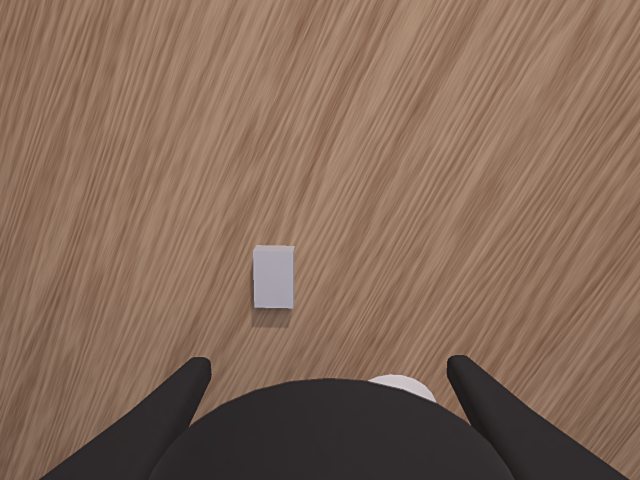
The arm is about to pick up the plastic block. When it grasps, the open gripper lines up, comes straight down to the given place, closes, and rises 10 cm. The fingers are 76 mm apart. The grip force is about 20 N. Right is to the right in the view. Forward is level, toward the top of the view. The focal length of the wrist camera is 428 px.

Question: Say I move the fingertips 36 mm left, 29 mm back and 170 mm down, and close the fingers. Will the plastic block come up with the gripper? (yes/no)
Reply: yes
